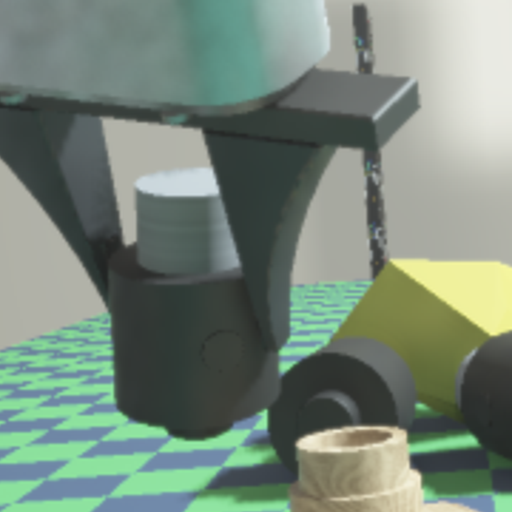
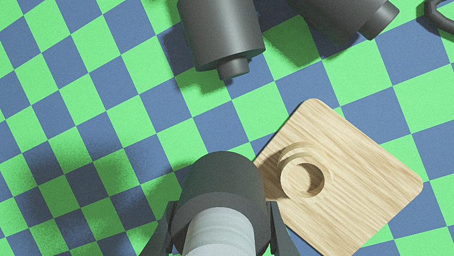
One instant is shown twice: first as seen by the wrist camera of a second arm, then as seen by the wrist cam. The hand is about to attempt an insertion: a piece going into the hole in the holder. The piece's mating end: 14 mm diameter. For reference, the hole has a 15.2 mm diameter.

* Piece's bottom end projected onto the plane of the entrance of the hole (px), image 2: [225, 175]
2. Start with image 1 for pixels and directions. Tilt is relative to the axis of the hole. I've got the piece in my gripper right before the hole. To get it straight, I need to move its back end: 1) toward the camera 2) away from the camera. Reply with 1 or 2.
2
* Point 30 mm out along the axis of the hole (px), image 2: [310, 214]
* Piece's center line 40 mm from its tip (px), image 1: [193, 230]
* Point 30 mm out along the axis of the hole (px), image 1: [340, 276]
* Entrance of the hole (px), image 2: [305, 180]
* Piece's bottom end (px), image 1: [199, 425]
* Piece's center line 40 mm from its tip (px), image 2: [219, 247]
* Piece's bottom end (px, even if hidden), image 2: [224, 176]
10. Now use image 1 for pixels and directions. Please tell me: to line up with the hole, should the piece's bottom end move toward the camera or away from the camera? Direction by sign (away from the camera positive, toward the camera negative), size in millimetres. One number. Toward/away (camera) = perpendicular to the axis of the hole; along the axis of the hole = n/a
-18.6
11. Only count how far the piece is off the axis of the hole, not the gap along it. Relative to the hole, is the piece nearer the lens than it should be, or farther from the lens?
Farther
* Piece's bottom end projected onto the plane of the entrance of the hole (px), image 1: [200, 435]
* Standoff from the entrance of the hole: 2.0 mm
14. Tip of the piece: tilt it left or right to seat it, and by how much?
Right by 3°
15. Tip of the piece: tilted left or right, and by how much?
Left by 3°
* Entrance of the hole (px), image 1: [352, 438]
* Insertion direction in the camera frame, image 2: [0.22, -0.16, 0.96]
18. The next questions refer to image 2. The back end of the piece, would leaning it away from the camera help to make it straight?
No
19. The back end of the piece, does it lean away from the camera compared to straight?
Yes
